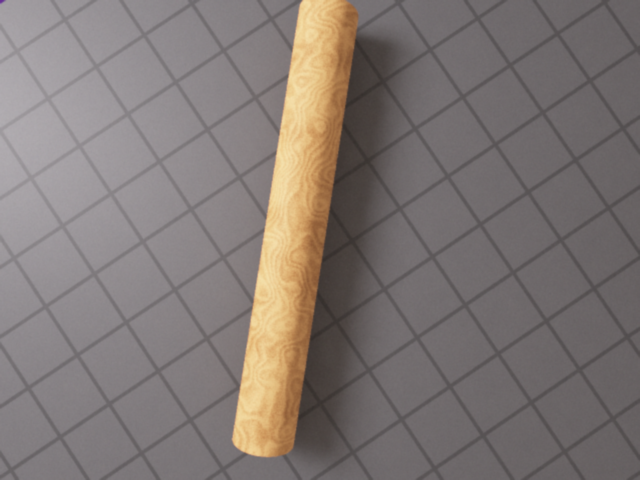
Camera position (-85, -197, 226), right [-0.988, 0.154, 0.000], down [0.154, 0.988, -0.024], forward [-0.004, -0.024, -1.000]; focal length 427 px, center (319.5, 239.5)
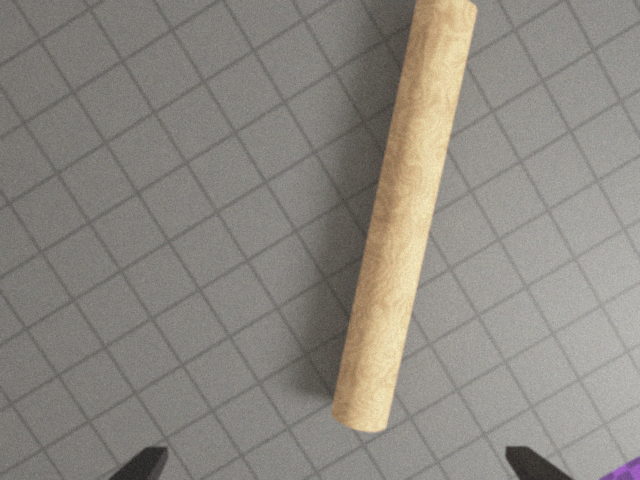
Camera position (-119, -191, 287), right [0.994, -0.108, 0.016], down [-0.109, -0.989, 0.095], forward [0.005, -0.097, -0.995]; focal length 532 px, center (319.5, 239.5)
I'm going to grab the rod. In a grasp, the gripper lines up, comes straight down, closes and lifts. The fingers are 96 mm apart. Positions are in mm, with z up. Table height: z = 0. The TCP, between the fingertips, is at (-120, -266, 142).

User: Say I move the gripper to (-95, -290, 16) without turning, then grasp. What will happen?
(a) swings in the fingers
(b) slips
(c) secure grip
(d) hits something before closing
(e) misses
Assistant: c
